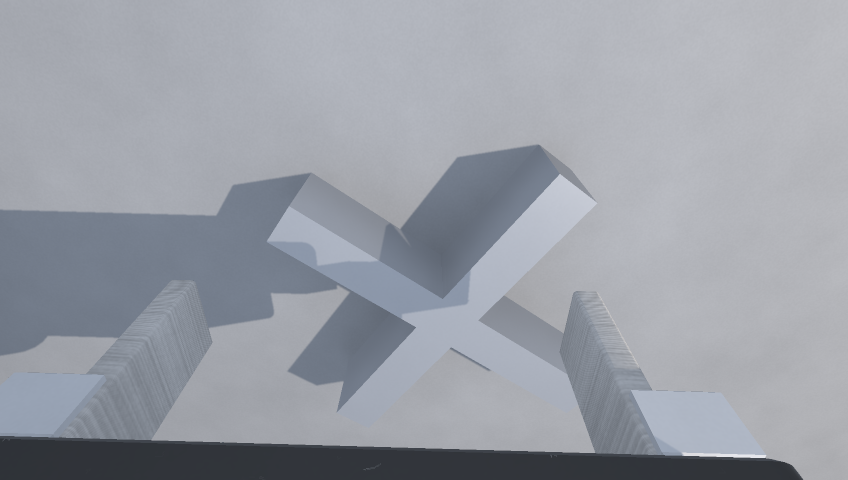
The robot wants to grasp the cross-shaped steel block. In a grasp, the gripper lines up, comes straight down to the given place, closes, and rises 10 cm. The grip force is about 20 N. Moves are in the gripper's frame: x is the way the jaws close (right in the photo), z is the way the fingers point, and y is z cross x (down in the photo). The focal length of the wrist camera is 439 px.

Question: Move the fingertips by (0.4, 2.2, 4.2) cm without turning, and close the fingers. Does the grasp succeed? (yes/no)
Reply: yes

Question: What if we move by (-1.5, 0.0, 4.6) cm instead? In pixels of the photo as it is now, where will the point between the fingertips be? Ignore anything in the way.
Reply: (355, 230)

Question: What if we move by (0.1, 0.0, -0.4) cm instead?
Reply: (386, 324)

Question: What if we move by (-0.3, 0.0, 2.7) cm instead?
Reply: (384, 259)

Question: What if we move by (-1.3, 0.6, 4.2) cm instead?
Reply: (361, 251)

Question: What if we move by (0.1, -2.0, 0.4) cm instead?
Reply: (388, 242)

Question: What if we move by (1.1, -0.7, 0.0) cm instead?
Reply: (429, 295)

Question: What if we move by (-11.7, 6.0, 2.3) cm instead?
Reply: (85, 392)

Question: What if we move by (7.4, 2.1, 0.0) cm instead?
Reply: (647, 379)
